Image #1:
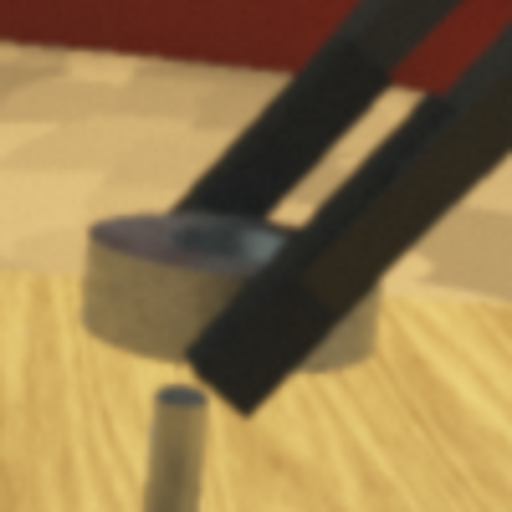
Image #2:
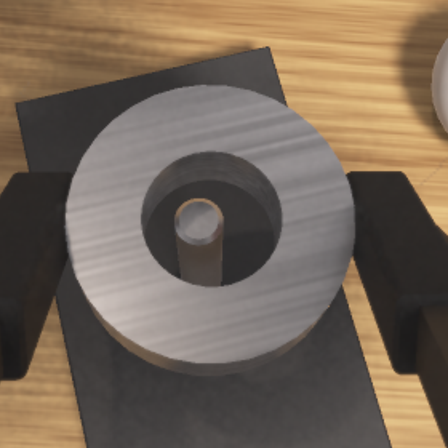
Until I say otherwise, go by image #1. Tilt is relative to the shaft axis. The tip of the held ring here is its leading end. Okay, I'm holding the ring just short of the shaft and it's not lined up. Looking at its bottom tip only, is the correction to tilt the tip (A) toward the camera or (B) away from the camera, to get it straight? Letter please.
B
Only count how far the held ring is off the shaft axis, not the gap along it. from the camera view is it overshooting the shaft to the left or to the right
to the right
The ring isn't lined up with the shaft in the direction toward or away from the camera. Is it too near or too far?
Too far
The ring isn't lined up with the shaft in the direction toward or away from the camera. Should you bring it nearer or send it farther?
Nearer
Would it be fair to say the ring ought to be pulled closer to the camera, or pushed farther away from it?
pulled
